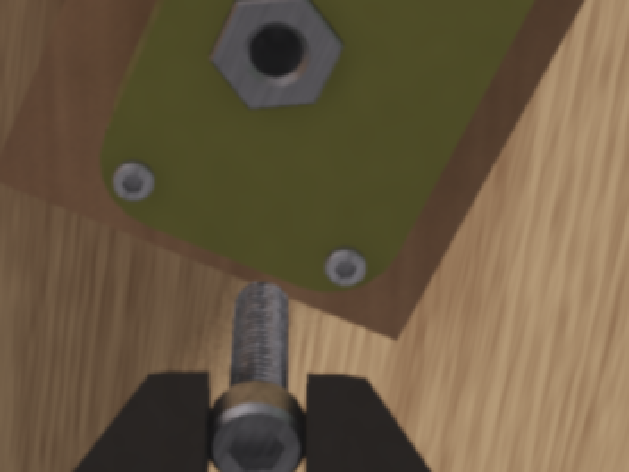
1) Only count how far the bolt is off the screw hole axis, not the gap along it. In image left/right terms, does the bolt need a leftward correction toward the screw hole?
No
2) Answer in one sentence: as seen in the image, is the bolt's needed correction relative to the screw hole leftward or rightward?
Its needed correction is rightward.
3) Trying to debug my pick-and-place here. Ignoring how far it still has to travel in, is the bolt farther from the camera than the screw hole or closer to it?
Farther
